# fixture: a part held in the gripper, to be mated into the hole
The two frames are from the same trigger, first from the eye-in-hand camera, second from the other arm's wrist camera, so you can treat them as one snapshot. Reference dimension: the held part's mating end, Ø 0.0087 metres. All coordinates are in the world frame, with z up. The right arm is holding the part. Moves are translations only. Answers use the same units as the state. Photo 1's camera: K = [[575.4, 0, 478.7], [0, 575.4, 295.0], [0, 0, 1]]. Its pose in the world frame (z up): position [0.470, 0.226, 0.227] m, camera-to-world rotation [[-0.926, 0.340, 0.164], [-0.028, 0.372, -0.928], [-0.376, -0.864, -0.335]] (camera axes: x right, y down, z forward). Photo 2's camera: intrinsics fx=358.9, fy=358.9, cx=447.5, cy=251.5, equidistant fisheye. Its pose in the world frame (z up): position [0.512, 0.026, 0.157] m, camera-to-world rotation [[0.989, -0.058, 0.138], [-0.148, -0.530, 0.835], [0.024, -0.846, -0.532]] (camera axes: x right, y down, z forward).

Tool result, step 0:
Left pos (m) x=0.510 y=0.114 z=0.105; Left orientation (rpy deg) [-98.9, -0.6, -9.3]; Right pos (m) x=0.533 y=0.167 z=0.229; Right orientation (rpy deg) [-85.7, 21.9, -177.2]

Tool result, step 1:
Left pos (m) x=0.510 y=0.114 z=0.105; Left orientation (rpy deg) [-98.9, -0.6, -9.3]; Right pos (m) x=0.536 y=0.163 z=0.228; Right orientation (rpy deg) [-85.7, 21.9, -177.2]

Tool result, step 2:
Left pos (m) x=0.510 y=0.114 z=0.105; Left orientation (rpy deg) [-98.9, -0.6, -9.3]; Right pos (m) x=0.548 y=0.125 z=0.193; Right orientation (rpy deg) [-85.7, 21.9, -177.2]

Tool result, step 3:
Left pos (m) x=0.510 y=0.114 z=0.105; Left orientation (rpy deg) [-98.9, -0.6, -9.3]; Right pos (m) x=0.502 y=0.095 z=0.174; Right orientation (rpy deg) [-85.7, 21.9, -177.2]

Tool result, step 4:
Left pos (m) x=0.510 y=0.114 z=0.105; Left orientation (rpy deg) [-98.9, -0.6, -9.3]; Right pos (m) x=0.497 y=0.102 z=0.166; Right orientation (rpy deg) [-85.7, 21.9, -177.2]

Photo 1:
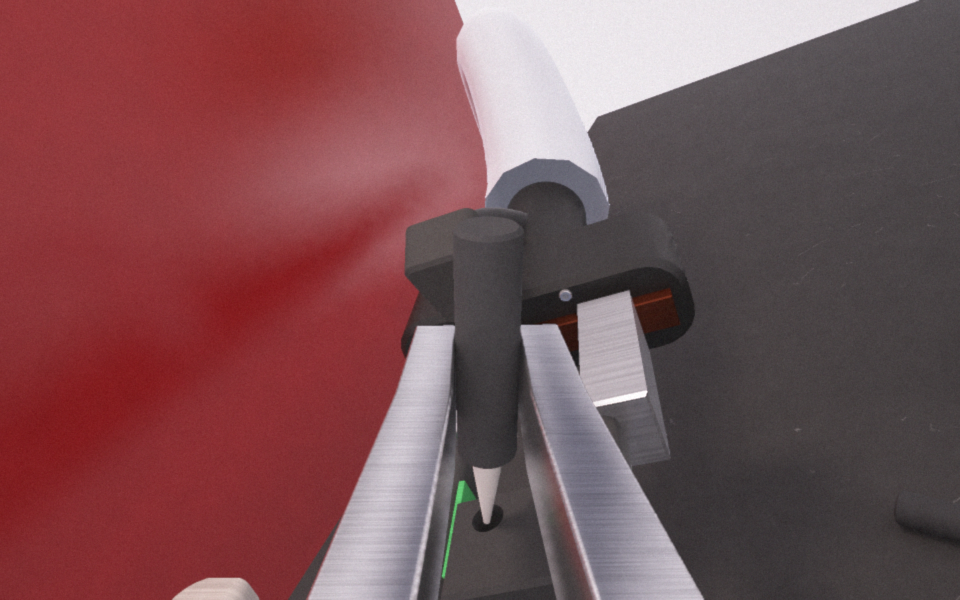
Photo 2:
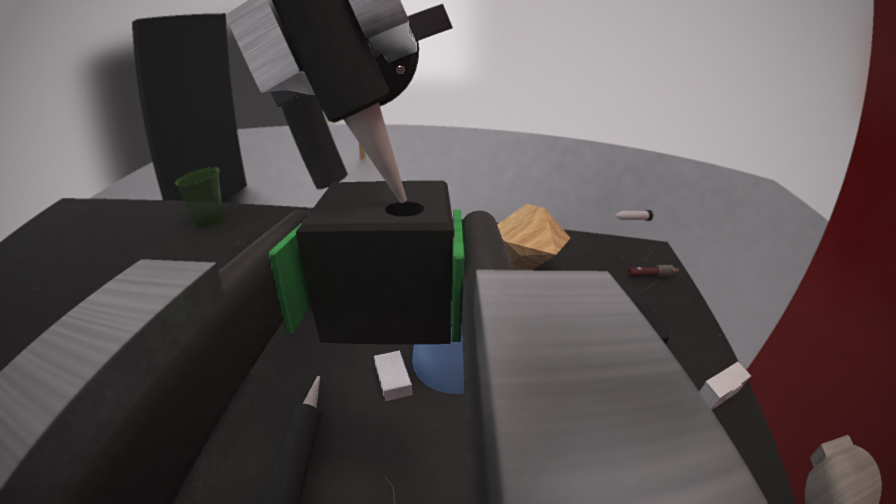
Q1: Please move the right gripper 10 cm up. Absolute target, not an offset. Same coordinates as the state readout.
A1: x=0.497 y=0.102 z=0.266
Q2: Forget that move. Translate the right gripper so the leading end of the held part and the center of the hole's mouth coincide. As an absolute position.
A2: x=0.497 y=0.100 z=0.165
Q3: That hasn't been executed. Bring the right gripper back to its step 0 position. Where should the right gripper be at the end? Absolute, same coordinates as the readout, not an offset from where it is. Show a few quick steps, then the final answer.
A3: Now at x=0.497 y=0.102 z=0.166
Move by x=0.036 y=0.065 z=0.063
x: 0.497 + 0.036 = 0.533
y: 0.102 + 0.065 = 0.167
z: 0.166 + 0.063 = 0.229
Answer: x=0.533 y=0.167 z=0.229
